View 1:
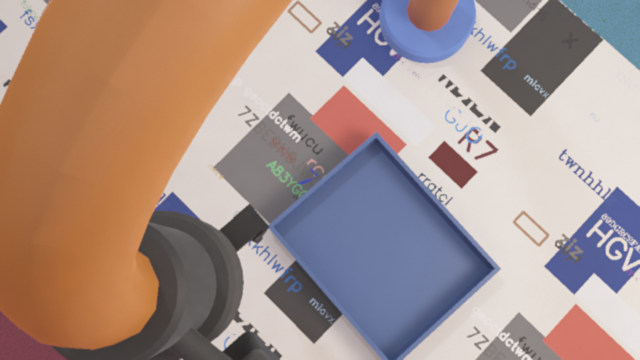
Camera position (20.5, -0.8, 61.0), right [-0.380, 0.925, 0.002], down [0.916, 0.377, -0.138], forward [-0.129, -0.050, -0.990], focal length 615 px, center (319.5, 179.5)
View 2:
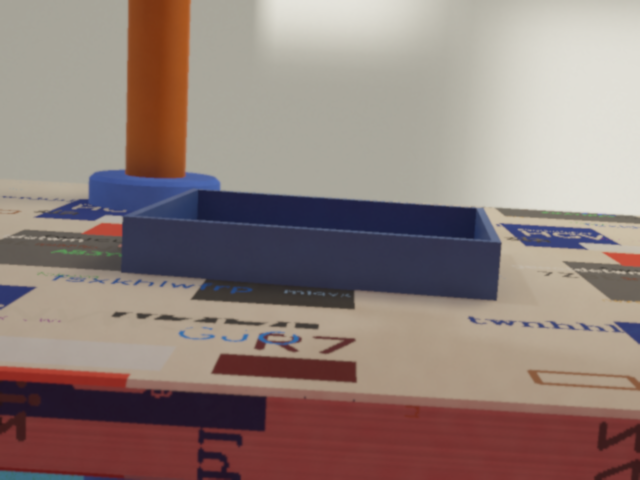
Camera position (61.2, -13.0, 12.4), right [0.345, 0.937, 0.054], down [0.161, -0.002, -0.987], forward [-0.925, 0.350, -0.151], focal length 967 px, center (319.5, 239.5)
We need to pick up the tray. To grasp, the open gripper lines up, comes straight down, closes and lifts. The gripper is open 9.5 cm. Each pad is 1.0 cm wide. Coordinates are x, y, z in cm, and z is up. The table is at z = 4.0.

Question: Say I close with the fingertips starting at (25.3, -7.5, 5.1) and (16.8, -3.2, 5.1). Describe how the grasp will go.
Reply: It's held firmly, and lifts cleanly.
